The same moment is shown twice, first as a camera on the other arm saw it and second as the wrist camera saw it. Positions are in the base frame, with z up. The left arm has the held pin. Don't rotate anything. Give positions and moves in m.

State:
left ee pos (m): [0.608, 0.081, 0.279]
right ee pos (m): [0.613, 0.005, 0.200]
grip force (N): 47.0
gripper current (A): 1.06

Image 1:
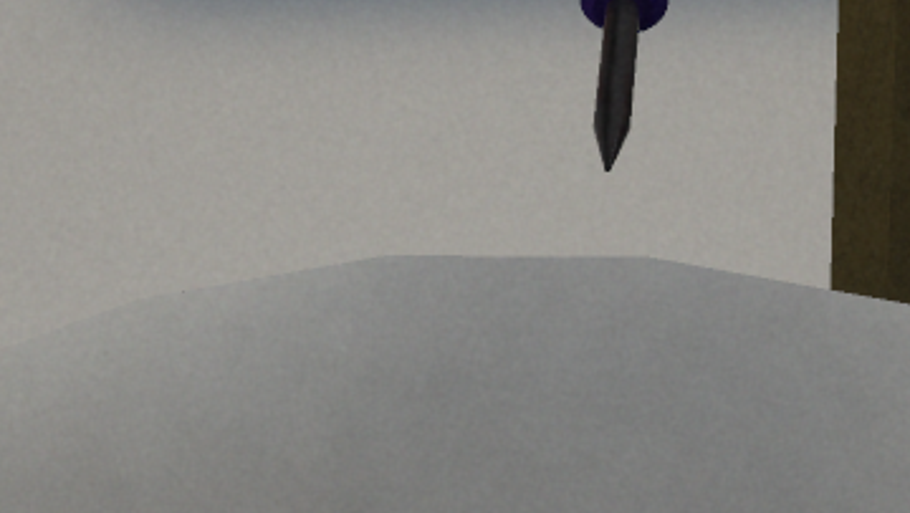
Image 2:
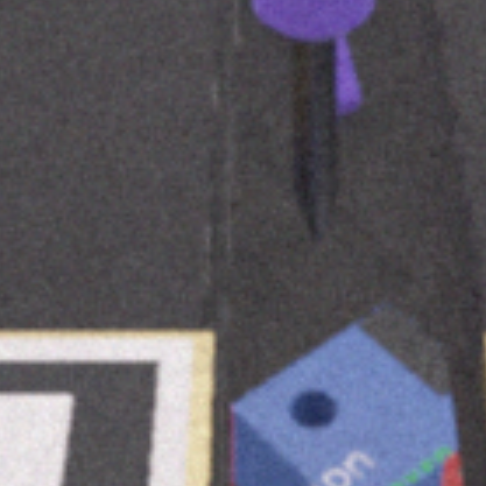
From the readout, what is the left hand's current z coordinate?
0.279 m
